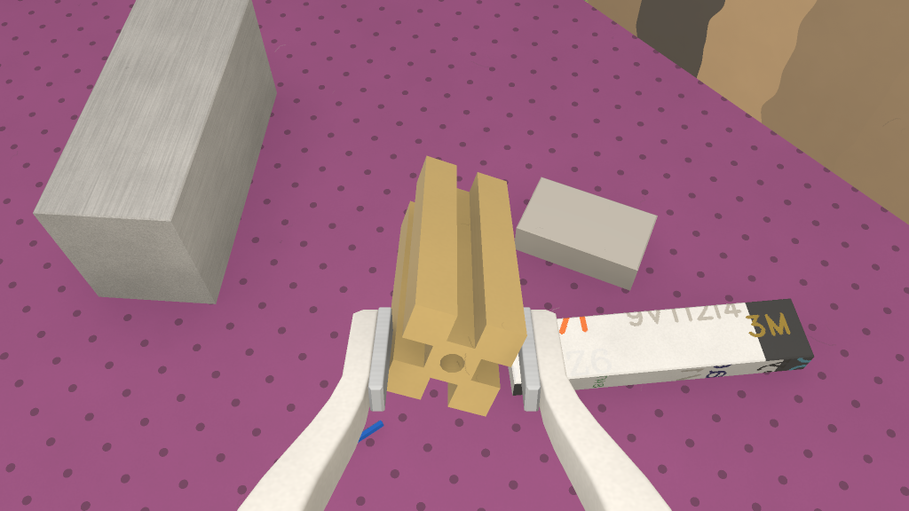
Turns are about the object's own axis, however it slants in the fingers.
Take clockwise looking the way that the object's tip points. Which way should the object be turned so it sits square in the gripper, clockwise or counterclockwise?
counterclockwise
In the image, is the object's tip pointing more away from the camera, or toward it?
away
